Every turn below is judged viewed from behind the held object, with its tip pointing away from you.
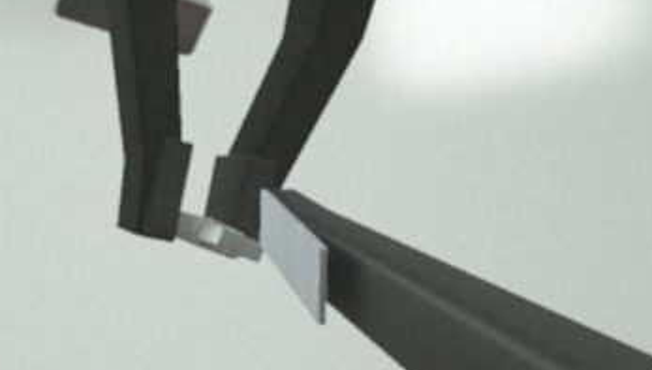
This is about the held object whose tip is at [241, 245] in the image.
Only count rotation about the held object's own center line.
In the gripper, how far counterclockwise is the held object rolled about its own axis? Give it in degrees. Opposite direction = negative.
12
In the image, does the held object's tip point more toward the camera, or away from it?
toward
